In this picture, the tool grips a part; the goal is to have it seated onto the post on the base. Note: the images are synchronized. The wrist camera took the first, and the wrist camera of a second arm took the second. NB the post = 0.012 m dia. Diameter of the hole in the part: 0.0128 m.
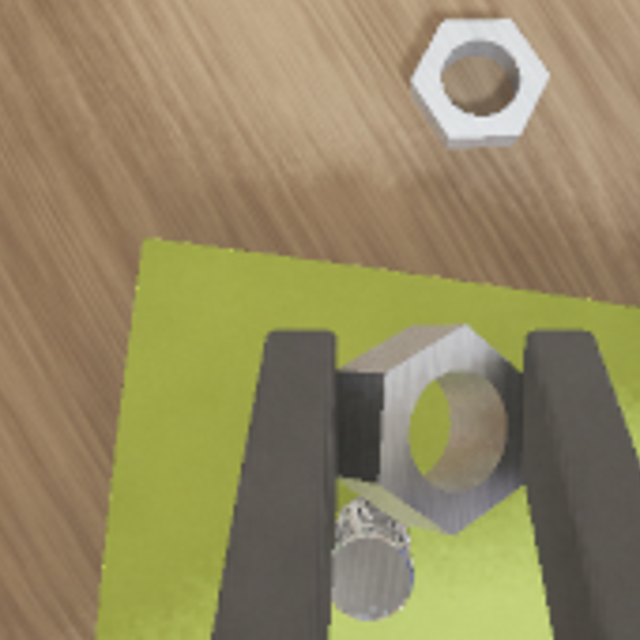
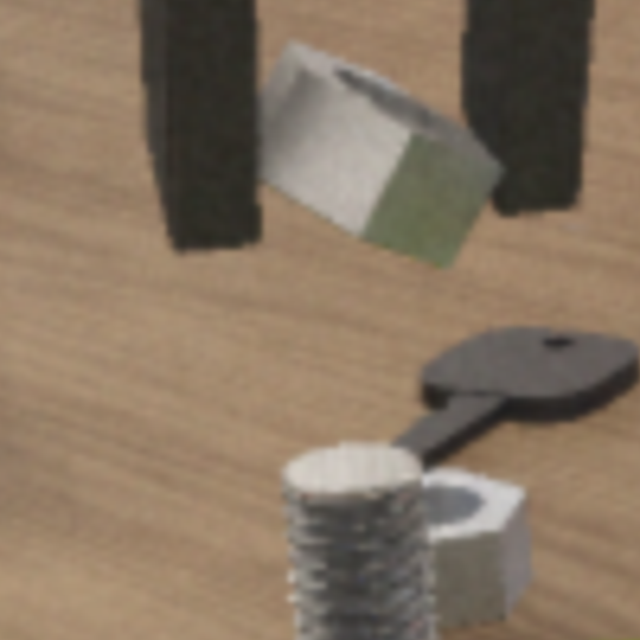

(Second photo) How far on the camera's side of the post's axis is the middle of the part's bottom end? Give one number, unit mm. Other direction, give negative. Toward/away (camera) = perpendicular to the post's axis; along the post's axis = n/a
-21.5

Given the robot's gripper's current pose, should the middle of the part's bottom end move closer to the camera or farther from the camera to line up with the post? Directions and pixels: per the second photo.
Closer

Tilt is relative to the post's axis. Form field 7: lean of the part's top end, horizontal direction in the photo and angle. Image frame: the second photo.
Right, 32°

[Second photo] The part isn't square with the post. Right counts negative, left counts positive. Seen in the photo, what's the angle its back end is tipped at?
-32°

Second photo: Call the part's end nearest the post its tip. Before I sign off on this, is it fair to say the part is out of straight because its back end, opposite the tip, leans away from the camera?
Yes

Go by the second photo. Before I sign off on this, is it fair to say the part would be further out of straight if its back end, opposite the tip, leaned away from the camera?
Yes

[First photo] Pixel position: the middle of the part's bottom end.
x=404, y=424

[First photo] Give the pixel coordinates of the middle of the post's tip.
x=368, y=578

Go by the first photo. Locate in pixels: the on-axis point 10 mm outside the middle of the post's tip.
x=367, y=596

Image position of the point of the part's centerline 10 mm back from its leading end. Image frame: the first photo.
x=458, y=430

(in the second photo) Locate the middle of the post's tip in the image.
x=350, y=467

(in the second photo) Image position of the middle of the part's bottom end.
x=341, y=207

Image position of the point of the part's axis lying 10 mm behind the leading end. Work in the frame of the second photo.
x=394, y=105

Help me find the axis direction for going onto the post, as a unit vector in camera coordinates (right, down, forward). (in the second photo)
[0.04, 0.92, 0.40]

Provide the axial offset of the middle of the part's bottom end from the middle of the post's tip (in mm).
15.8

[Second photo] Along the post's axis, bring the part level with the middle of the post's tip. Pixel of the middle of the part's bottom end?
x=357, y=381

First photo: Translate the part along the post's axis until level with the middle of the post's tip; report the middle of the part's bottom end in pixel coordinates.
x=402, y=414

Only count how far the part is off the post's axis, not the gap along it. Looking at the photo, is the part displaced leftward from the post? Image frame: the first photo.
No

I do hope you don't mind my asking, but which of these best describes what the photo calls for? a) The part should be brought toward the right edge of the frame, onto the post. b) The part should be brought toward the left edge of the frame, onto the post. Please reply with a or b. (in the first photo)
b
